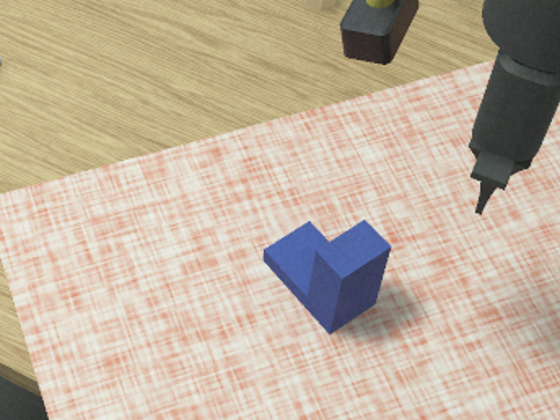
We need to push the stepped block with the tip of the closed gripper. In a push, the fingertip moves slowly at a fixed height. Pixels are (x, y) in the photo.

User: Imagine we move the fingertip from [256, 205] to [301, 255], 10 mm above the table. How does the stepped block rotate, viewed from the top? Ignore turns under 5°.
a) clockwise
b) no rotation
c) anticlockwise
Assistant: b
